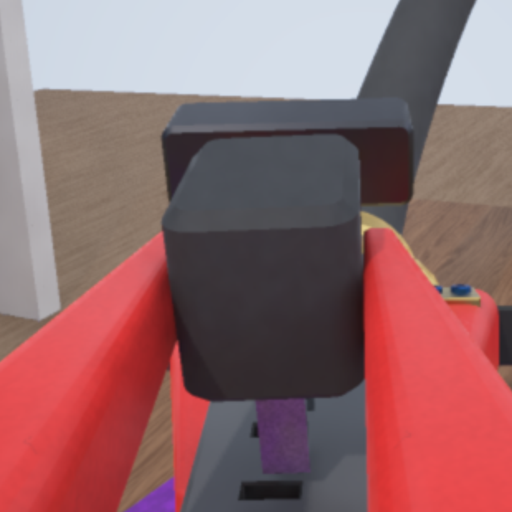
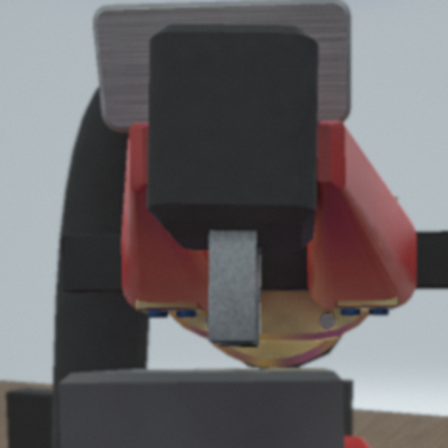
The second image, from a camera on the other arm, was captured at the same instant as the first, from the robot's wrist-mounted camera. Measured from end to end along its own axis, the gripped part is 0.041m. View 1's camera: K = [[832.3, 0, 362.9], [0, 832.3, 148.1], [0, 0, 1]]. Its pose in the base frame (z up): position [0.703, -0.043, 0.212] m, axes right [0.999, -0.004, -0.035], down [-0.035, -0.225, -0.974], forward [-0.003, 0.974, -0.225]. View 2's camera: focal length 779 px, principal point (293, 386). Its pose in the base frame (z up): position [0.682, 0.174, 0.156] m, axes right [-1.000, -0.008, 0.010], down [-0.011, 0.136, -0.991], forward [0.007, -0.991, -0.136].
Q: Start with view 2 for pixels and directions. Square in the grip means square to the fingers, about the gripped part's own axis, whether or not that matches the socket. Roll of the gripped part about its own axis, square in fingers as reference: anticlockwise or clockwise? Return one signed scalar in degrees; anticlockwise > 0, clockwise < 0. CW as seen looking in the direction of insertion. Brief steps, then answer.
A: Across its leading end, its midline runs from (213, 345) to (257, 345)
Square in the fingers, that would run from (213, 345) to (257, 345)
So it's rolled about 0°
So: 0
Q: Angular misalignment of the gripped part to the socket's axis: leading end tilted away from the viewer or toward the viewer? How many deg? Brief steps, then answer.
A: If it were straight, the gripped part would be seen about 91° from end-on
It's seen about 92° from end-on
Its rear end leans 92 - 91 = 1° away from the viewer, so its leading end points toward the viewer
So: 1° toward
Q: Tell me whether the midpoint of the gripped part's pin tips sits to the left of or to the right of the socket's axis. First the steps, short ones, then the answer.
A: Leading end at (235, 345), socket at (251, 369)
Gap along the axis ≈ 3.4 mm
Pushed straight in, it lands at (235, 369)
Its miss has a component of 16.0 px to the left
Scale that way ≈ 6.92 px/mm
Offset = 16.0 / 6.92 = 2.3 mm
So: Left
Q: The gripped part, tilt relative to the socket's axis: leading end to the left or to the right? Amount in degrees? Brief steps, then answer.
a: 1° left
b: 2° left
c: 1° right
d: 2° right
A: Leading end at (235, 345)
30 mm back along its center line: (238, 137)
If it were straight, that would be at (232, 136)
The difference has a component of 5.9 px to the right
At about 6.96 px/mm, that's 5.9 / 6.96 = 0.8 mm
Its rear end leans asin(0.8 / 30) = 2° that way, so its leading end points to the left
So: b
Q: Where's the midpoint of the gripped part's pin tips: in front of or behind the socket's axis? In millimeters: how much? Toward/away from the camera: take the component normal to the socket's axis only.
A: 0.4 mm behind
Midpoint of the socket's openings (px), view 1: (275, 458)
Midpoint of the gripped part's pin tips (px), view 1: (290, 439)
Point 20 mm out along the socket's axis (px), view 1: (268, 335)
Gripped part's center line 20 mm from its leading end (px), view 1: (280, 315)
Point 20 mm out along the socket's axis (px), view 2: (250, 229)
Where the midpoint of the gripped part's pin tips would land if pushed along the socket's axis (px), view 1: (291, 459)
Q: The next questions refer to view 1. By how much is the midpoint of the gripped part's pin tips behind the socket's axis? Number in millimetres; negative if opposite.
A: -0.6
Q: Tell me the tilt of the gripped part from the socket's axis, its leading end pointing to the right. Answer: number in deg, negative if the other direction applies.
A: +2
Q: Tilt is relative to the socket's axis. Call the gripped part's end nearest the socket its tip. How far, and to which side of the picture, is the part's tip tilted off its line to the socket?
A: 2° to the right
